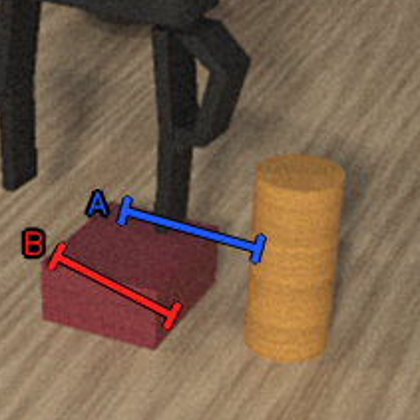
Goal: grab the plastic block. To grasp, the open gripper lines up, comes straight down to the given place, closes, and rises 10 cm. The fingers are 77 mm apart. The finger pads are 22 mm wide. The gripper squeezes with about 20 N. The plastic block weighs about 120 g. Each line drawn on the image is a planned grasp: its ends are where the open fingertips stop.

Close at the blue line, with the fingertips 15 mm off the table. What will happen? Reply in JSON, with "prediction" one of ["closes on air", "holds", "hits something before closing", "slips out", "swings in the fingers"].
{"prediction": "closes on air"}
